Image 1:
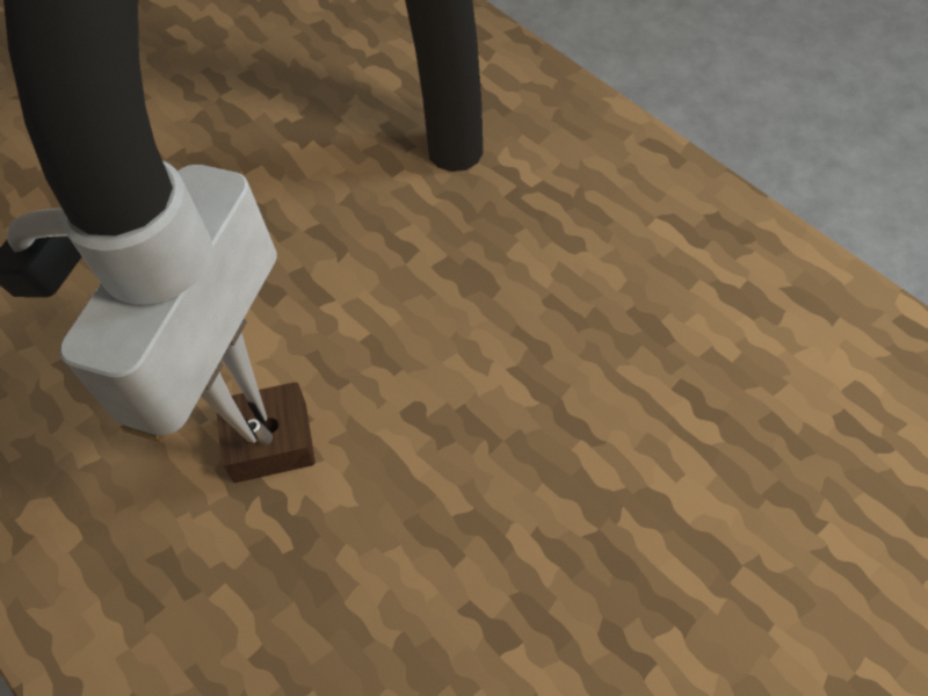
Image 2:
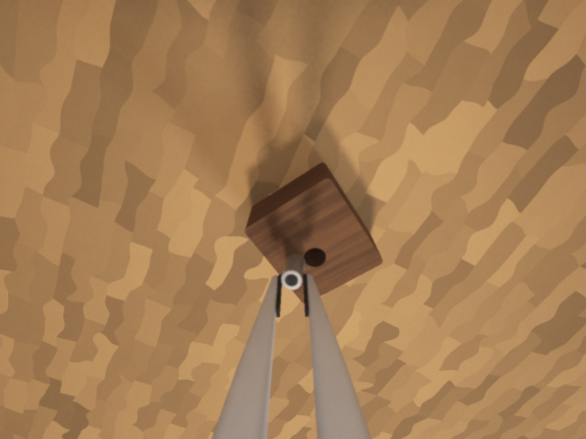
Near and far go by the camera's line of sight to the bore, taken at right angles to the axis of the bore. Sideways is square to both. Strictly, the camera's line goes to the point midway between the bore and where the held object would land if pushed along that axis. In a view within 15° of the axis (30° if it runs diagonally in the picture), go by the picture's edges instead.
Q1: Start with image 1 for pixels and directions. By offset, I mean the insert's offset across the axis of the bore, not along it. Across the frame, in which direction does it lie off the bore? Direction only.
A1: left
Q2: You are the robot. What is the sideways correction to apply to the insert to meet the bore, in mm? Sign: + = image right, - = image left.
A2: +6.5 mm
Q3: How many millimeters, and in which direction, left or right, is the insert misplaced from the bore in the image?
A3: 6.5 mm, left
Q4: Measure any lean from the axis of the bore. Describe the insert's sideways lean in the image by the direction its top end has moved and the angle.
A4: Left, 11°
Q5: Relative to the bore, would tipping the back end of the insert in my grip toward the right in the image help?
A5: Yes
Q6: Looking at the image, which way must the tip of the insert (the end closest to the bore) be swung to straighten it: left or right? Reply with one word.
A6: left
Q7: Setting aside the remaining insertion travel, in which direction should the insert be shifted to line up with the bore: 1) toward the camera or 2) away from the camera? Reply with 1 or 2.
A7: 2
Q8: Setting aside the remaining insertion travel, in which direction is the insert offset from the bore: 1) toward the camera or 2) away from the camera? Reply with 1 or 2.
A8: 1
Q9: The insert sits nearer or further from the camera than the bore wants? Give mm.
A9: Nearer, 8.6 mm.
